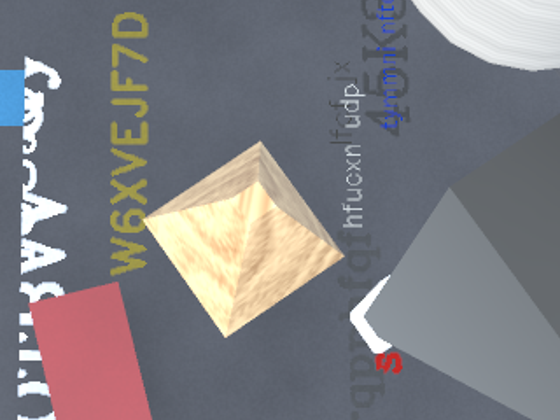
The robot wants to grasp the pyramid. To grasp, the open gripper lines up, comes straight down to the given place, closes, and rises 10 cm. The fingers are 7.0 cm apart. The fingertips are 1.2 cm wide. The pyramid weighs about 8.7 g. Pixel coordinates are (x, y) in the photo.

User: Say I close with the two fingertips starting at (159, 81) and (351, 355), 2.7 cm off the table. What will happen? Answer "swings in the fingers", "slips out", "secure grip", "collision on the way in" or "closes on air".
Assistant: secure grip
